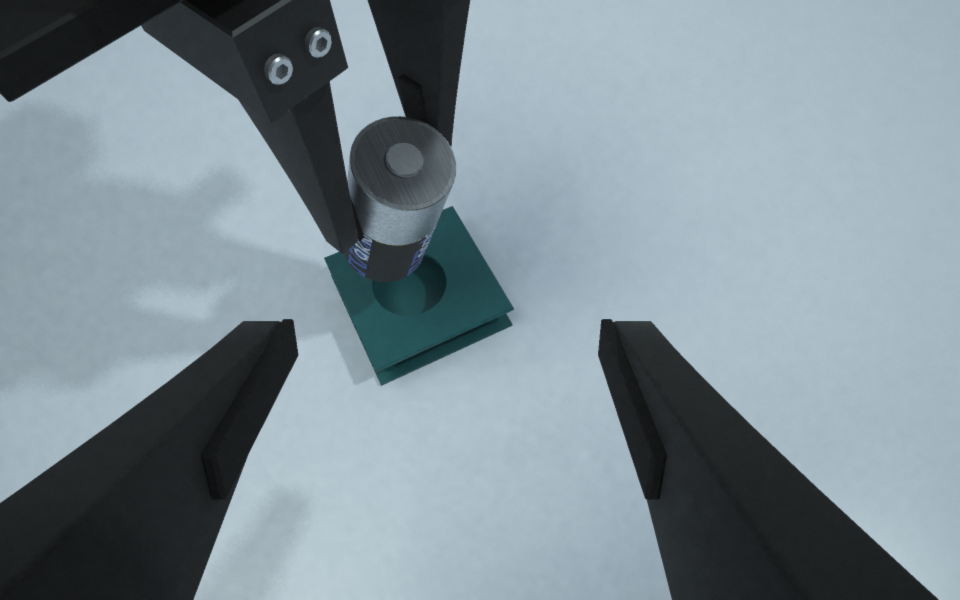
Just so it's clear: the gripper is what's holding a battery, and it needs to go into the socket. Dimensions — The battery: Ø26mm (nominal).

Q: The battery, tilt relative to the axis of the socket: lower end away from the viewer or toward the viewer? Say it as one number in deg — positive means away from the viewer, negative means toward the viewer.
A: +12
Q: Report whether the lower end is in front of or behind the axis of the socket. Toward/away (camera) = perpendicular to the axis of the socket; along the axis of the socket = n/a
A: In front
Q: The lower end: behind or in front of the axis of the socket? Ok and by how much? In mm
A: 2 mm in front
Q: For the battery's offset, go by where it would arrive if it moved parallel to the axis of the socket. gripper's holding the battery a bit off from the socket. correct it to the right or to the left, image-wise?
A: to the right
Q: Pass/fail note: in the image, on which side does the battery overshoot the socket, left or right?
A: Left
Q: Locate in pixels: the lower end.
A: (383, 243)
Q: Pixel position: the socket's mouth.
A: (409, 282)
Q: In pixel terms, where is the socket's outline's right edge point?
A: (445, 274)
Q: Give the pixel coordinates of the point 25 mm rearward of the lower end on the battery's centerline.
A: (392, 208)
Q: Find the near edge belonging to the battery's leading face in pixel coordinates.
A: (390, 282)
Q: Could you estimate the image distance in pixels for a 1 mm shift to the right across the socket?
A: 2.8
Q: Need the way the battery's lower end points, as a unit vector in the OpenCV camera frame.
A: [-0.24, 0.32, 0.92]
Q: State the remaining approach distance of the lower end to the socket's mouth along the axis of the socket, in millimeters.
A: 30 mm
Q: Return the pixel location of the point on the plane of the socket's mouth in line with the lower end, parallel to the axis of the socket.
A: (395, 290)
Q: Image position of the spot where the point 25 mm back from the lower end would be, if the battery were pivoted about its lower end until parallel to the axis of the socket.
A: (371, 194)
